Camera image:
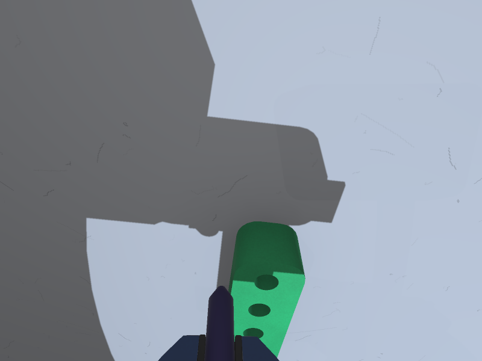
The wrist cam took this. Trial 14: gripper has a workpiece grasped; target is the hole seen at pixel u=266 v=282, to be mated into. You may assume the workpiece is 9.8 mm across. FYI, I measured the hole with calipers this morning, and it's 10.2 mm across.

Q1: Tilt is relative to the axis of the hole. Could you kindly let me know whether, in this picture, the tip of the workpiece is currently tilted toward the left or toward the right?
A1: The tip is tilted toward the left.
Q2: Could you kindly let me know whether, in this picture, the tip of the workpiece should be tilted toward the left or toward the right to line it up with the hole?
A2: The tip should be tilted toward the right.
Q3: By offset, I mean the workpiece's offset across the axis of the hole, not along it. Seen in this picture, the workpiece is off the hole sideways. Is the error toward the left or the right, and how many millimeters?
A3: Toward the left, 18.7 mm
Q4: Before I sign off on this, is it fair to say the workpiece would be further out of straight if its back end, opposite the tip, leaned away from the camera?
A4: No
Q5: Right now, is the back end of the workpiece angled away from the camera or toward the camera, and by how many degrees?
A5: Toward the camera, 6 degrees
